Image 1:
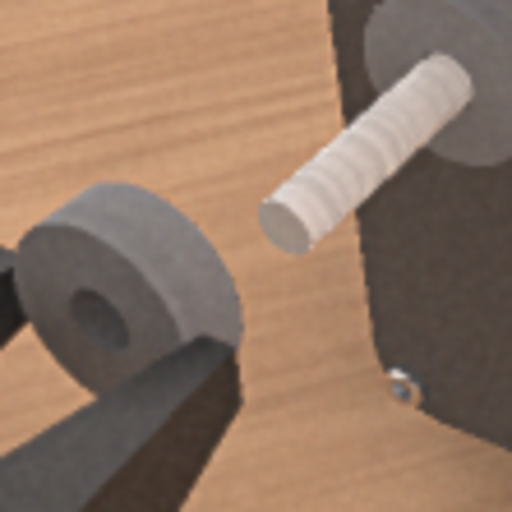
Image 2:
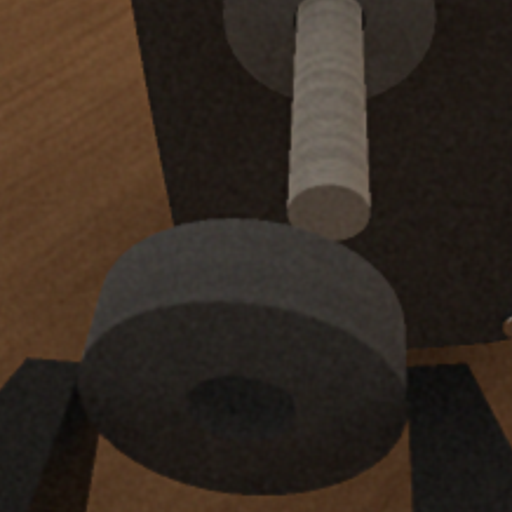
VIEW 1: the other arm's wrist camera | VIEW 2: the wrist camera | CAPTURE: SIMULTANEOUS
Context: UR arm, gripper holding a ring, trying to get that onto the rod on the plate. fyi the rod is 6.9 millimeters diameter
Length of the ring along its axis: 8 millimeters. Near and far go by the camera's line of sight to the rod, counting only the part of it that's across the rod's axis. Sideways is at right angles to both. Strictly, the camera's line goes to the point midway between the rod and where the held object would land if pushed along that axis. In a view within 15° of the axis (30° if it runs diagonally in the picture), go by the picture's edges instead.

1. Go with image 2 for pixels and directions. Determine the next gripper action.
Swing the ring's rear end 3 deg further from the camera, pivoting on its leading end. Shift the ring 6 mm to the right. Then guide it straight on.
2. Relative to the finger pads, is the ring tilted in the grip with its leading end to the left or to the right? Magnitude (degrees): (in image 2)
0 deg
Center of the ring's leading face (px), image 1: (157, 276)
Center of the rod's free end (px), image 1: (284, 228)
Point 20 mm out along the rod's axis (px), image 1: (158, 341)
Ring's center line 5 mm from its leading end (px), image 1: (123, 303)
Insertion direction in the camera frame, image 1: [0.48, -0.54, 0.69]
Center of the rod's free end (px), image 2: (328, 213)
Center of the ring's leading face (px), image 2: (250, 325)
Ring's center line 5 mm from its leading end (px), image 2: (245, 374)
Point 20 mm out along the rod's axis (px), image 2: (329, 402)
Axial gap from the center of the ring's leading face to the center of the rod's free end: 13 mm
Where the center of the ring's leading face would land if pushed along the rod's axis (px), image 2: (259, 208)
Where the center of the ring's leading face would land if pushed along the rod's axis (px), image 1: (239, 205)
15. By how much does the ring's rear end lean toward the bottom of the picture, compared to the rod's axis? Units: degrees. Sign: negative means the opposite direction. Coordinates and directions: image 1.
-3
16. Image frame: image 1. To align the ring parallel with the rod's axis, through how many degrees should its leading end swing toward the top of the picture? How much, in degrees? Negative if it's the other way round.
+3
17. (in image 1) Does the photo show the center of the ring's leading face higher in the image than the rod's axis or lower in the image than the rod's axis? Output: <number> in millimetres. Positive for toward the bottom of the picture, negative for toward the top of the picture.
-5
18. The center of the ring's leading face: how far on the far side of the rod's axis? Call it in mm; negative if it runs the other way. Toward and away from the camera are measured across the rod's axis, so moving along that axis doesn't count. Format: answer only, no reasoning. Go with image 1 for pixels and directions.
+3
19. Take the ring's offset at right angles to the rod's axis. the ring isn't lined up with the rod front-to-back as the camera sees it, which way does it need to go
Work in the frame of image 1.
forward, toward the camera
